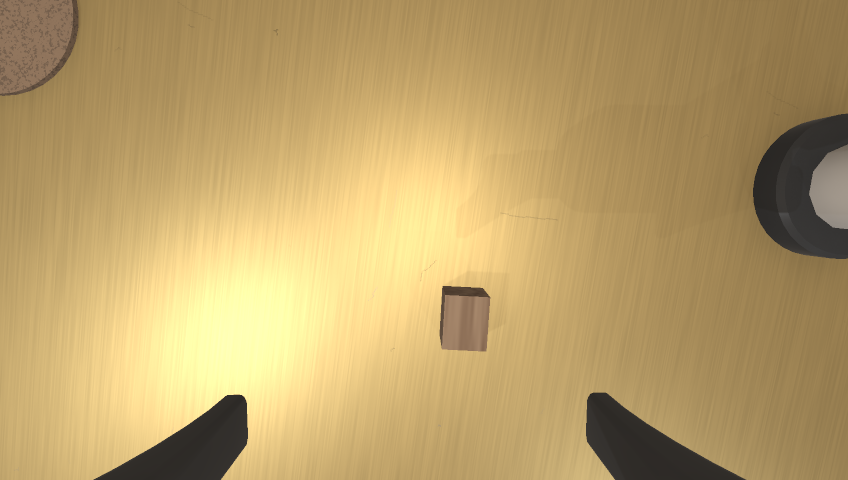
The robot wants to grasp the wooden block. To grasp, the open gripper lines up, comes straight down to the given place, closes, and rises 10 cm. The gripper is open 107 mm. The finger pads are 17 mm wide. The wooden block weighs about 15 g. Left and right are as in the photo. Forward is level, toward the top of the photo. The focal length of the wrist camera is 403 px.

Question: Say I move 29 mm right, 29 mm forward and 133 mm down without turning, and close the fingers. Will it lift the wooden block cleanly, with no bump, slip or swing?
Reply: No
